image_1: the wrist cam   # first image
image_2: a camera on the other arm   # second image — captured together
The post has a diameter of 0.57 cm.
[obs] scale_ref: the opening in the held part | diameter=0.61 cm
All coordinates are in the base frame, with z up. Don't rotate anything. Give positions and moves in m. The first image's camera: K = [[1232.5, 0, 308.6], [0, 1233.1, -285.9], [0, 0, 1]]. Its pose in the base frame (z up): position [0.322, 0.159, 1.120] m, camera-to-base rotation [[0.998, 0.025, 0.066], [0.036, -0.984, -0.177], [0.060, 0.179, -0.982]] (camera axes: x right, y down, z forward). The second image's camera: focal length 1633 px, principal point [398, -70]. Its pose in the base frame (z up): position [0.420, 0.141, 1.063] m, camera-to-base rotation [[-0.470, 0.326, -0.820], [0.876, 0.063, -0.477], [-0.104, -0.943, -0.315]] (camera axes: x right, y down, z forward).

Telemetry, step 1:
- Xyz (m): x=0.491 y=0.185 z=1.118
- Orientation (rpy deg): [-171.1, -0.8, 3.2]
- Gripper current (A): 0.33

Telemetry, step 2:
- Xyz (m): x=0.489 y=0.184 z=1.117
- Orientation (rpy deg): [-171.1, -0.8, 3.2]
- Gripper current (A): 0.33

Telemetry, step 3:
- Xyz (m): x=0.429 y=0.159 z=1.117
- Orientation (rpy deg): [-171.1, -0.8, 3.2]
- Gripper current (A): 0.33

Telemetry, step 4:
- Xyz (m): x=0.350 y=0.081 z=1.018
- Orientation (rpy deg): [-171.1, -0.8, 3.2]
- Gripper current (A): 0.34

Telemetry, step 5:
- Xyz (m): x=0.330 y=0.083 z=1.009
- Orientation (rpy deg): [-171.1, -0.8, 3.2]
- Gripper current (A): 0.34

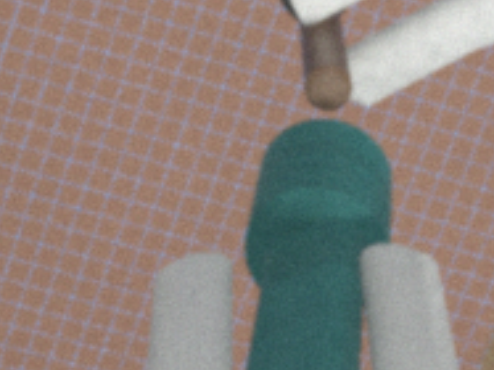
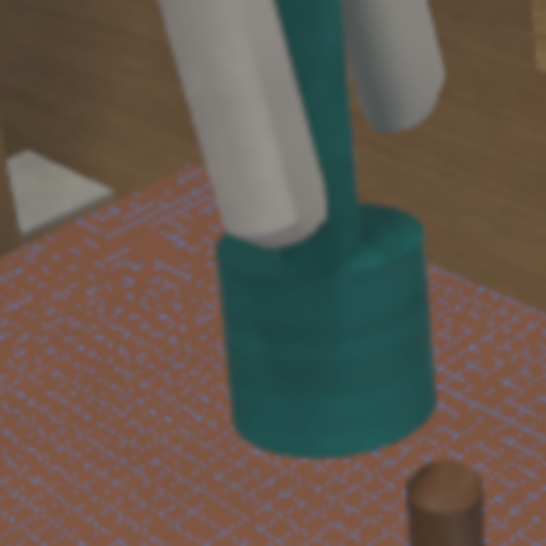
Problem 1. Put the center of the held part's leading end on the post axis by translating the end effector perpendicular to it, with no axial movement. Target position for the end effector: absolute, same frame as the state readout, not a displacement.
x=0.330 y=0.092 z=1.009
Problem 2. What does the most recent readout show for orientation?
[-171.1, -0.8, 3.2]
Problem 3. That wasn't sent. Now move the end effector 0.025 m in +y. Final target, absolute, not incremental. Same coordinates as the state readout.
x=0.330 y=0.108 z=1.009
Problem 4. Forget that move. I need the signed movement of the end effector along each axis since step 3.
x=-0.099 y=-0.076 z=-0.108
